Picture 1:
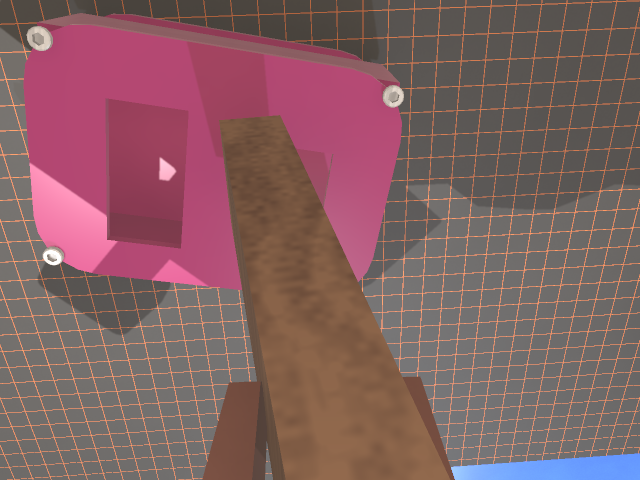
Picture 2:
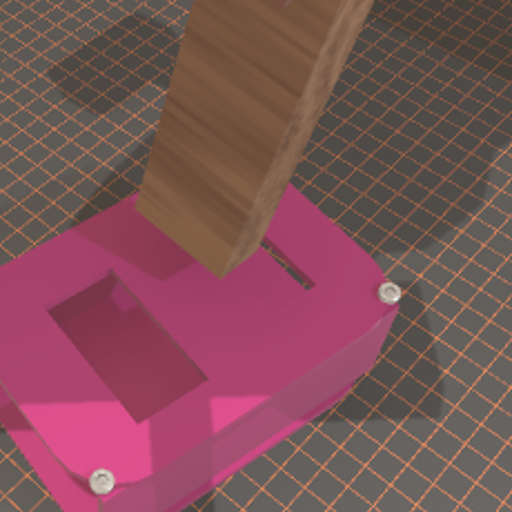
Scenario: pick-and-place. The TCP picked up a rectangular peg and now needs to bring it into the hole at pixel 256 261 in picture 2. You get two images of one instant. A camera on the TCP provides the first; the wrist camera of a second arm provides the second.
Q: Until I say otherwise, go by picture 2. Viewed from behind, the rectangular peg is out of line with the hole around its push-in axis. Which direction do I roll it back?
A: Clockwise
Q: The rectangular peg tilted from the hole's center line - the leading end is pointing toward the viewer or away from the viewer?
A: toward
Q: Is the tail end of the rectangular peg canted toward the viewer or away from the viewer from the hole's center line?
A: away
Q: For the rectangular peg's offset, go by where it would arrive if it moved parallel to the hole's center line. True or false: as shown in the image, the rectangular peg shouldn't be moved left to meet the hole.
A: True
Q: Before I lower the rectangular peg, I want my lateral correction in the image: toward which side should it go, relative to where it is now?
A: The right.
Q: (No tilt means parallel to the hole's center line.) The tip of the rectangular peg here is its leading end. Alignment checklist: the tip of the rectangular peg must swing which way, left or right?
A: right
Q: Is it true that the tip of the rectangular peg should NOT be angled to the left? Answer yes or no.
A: yes
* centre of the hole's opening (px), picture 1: (298, 199)
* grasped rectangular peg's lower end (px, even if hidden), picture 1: (254, 170)
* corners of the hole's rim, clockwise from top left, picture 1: (279, 146), (333, 154), (316, 247), (266, 241)
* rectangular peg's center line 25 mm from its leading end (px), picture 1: (265, 213)
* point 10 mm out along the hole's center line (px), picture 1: (299, 211)
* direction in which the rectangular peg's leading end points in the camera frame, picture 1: [-0.23, -0.53, 0.82]
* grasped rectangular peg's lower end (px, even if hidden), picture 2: (194, 232)
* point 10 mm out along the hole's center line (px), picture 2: (261, 239)
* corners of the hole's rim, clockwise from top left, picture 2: (199, 239), (242, 213), (316, 284), (271, 313)
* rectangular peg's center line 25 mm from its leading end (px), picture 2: (218, 168)
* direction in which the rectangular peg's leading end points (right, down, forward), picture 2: [-0.17, 0.58, 0.79]
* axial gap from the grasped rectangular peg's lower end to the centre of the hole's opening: 12.0 mm
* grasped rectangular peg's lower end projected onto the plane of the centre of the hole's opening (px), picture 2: (191, 259)
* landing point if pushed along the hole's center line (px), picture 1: (256, 157)
